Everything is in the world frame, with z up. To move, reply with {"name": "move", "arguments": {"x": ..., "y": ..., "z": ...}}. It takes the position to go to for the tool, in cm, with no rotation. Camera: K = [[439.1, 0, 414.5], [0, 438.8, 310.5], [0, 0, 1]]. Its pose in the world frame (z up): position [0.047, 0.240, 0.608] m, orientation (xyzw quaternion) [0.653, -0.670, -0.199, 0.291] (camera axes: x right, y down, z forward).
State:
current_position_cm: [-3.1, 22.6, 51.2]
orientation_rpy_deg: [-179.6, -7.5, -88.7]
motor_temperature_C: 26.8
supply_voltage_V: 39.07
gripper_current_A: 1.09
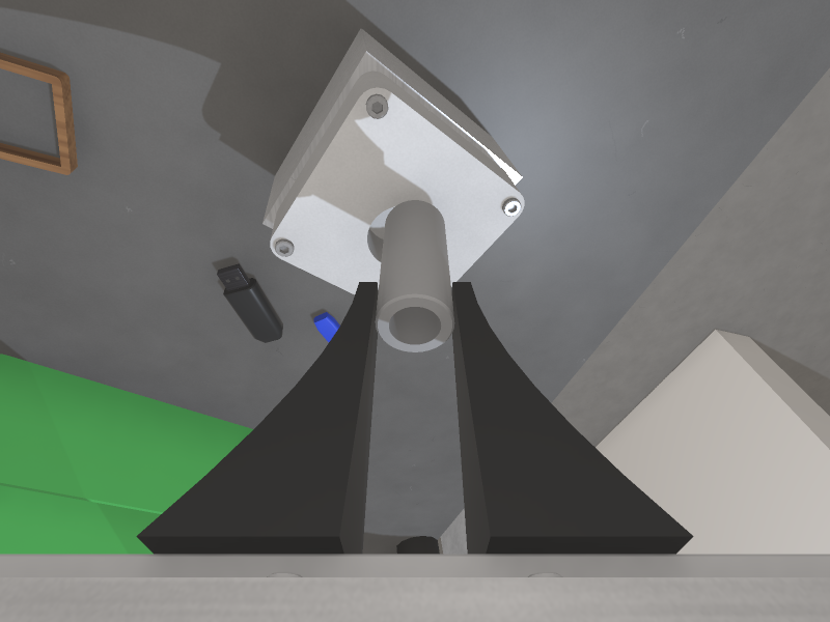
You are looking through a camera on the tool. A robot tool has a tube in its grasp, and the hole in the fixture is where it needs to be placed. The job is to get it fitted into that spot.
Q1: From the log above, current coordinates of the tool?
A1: [-3.1, 22.6, 51.2]
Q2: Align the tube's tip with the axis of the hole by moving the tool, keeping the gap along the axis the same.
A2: {"name": "move", "arguments": {"x": -3.9, "y": 22.9, "z": 51.2}}
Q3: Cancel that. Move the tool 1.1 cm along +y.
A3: {"name": "move", "arguments": {"x": -3.1, "y": 23.7, "z": 51.2}}
